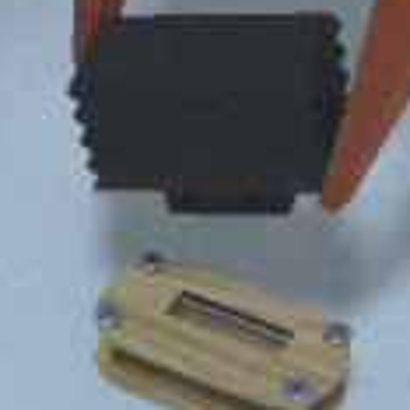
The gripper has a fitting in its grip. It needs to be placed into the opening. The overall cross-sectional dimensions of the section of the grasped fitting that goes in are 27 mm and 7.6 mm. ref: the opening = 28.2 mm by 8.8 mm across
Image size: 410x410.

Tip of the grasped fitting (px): (234, 204)
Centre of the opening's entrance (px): (230, 323)
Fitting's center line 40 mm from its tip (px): (201, 50)
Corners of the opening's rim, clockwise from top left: (183, 289), (296, 333), (278, 357), (164, 313)
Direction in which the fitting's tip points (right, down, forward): [0.22, 0.65, 0.73]
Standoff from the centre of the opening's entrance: 32 mm
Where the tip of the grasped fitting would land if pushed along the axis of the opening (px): (225, 313)
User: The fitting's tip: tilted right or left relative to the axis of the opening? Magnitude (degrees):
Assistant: Right, 13°
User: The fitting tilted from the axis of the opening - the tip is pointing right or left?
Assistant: Right
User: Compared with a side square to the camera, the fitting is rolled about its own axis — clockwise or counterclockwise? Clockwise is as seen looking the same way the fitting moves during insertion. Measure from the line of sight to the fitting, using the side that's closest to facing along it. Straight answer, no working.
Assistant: Clockwise
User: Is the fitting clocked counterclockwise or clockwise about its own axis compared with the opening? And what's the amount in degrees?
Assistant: Counterclockwise, 13°
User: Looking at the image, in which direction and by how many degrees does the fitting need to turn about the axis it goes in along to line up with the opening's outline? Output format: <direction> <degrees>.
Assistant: clockwise 13
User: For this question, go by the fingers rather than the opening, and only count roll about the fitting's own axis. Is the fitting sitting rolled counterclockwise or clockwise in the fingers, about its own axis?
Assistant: Counterclockwise
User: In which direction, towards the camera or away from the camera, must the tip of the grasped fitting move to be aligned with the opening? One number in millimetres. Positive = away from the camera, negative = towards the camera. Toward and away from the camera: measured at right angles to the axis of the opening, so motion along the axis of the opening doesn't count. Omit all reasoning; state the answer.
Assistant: -3
